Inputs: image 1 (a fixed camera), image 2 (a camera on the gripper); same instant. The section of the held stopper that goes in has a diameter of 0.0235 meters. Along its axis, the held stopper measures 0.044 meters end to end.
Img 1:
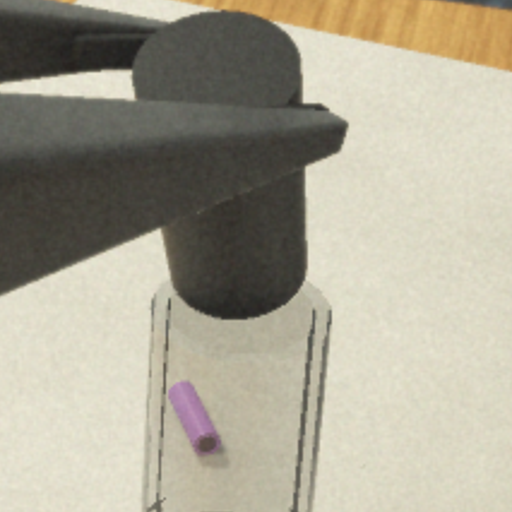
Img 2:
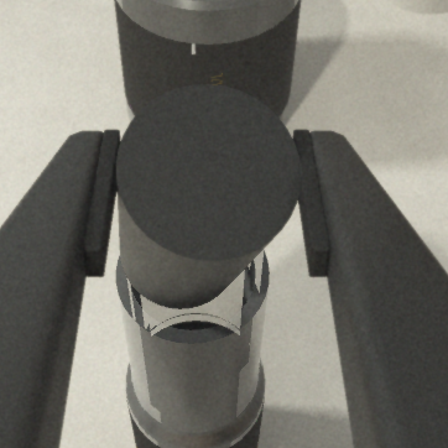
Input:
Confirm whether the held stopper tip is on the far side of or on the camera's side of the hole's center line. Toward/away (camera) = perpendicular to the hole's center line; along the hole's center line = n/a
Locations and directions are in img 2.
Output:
Far side
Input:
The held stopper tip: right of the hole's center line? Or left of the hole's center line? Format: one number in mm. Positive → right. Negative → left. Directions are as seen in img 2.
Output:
-2.2
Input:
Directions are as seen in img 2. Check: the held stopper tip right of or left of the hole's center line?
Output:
Left
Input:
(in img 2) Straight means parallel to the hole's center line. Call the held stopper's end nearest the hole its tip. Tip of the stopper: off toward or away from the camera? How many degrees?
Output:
Away, 18°
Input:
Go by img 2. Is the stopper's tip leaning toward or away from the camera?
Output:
It's leaning away from the camera.
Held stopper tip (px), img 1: (238, 266)
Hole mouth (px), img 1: (241, 310)
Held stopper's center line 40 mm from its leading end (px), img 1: (218, 90)
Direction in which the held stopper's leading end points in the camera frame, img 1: [0.06, 0.64, 0.77]
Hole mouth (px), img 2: (192, 271)
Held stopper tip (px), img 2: (180, 248)
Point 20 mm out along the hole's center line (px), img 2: (191, 212)
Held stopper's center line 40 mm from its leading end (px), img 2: (206, 179)
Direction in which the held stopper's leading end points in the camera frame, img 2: [-0.12, 0.38, 0.92]
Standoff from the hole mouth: 7.0 mm
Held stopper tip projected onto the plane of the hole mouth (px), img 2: (181, 267)
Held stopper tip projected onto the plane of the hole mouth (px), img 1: (235, 302)
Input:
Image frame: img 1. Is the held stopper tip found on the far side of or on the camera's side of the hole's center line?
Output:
Far side
